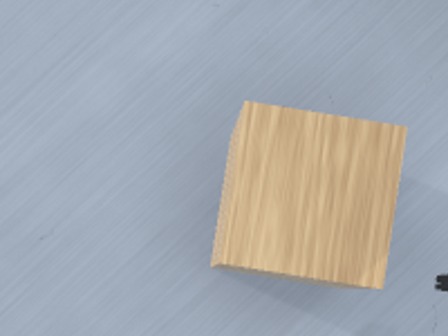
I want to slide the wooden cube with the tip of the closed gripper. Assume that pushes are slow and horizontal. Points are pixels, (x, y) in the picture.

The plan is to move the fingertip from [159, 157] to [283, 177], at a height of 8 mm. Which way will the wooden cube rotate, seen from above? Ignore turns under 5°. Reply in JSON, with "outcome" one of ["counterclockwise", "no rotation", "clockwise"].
{"outcome": "clockwise"}
